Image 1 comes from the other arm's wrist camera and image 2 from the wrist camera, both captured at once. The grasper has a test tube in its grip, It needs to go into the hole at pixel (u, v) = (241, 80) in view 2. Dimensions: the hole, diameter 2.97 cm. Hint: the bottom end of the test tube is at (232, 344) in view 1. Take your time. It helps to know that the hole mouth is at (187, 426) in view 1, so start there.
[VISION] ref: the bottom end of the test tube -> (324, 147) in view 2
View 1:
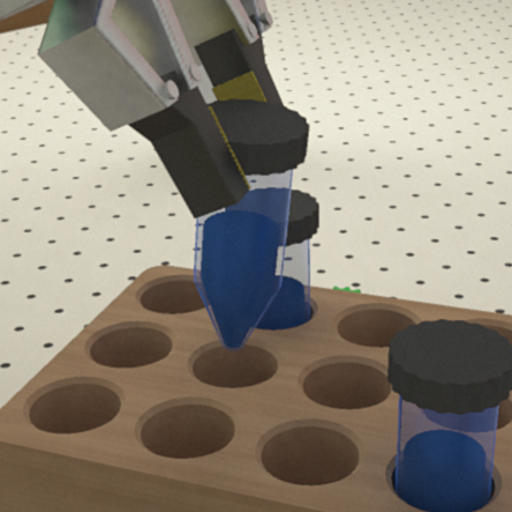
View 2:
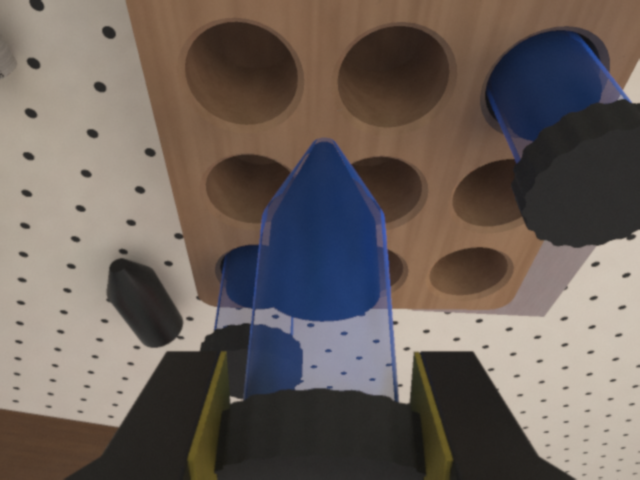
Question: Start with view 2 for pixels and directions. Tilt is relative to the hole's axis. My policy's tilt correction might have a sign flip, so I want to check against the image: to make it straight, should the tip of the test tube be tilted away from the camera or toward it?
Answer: The tip should be tilted away from the camera.

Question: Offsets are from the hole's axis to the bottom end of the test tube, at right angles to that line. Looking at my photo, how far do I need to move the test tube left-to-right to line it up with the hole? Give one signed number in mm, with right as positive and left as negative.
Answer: -22 mm

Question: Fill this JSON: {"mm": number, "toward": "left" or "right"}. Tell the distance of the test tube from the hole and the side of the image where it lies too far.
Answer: {"mm": 22, "toward": "right"}

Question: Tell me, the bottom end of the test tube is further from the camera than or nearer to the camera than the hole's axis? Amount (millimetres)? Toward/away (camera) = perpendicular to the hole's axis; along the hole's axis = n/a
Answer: Further, 5 mm

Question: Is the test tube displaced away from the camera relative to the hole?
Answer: Yes

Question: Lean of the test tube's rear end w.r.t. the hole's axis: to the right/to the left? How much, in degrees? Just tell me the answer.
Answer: Left, 1°
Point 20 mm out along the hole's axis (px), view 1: (183, 371)
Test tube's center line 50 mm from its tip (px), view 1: (243, 204)
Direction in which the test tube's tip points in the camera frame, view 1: [-0.08, 0.86, 0.51]
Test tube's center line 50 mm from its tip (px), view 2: (321, 331)
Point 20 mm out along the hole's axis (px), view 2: (233, 125)
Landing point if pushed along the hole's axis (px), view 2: (323, 106)
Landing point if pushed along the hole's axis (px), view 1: (234, 393)

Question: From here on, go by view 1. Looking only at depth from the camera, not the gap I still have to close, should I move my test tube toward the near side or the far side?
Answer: Toward the near side.

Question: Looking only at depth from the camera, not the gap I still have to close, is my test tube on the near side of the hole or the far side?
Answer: It's on the far side.
